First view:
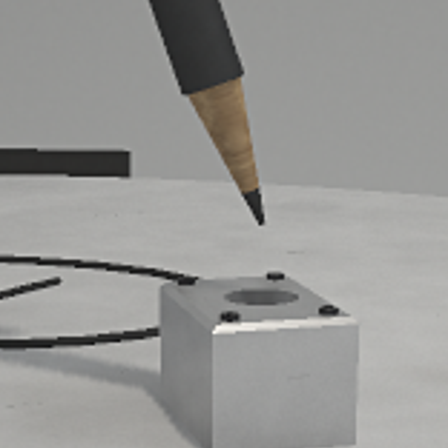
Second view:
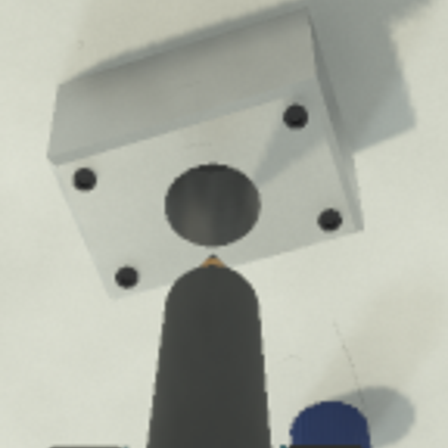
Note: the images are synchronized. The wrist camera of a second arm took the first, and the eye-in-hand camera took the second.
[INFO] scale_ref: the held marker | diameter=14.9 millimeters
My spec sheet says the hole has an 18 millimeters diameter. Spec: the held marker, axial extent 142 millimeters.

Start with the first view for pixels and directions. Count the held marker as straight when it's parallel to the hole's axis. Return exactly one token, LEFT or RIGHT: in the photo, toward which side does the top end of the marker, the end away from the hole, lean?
LEFT
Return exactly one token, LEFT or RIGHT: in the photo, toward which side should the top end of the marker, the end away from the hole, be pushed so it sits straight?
RIGHT
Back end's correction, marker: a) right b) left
a
